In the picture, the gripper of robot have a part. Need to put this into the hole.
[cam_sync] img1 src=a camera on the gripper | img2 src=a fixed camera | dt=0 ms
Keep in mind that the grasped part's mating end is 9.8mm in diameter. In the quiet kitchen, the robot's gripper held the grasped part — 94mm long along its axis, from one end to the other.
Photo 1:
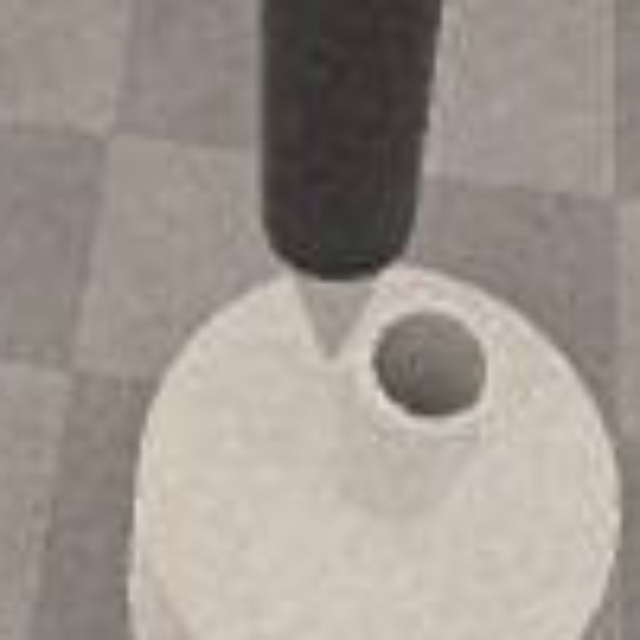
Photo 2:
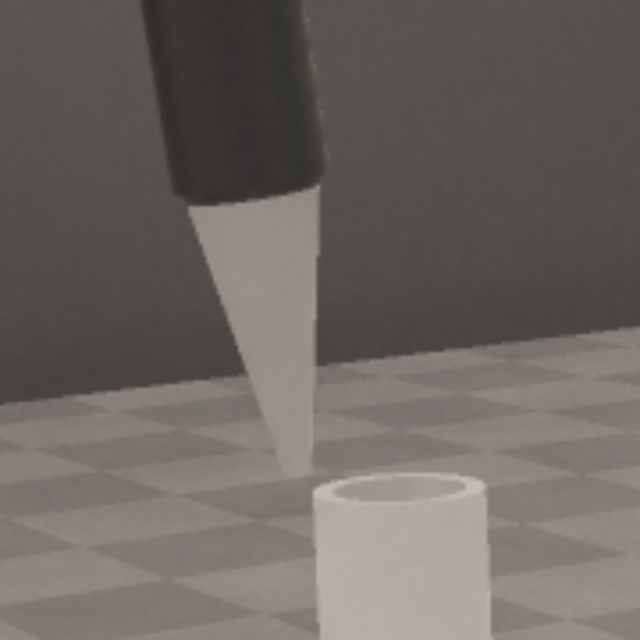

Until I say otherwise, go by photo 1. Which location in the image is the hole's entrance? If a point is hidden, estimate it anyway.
[430, 364]
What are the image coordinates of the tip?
[330, 349]
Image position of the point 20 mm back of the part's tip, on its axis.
[337, 228]
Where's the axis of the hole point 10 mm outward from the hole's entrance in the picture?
[450, 315]
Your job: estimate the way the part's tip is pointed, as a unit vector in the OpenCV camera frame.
[-0.02, 0.56, 0.83]
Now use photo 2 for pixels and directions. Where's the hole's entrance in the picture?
[399, 488]
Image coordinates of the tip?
[298, 475]
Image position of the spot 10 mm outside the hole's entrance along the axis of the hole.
[393, 358]
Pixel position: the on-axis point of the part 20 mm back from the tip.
[255, 208]
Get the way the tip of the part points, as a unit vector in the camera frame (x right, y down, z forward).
[0.15, 0.97, 0.17]
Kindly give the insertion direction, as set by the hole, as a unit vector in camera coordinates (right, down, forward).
[0.04, 0.99, 0.16]
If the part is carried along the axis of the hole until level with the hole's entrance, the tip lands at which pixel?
[299, 505]
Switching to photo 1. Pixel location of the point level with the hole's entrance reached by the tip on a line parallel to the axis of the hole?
[327, 360]
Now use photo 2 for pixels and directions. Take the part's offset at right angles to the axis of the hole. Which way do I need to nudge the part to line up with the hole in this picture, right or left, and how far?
Right, 7 mm
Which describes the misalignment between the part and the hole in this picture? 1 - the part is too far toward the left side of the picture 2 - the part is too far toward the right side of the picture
1
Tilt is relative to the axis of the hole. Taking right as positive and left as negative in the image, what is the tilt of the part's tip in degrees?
6°
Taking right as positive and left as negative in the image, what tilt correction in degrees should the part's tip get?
-6°
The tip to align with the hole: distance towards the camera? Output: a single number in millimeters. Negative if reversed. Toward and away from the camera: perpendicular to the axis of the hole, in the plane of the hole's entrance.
-5
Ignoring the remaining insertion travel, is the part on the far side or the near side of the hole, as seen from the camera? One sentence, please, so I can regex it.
It is on the near side.
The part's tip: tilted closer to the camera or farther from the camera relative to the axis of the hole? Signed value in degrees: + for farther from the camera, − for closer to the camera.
0
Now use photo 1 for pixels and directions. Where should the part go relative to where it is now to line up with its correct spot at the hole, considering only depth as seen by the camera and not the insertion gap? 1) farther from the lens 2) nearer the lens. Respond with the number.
1
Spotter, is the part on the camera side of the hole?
Yes
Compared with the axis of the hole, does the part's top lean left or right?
Left
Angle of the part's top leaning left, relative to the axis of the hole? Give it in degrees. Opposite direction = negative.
6
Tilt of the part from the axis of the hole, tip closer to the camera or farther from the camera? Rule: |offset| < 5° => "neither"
neither
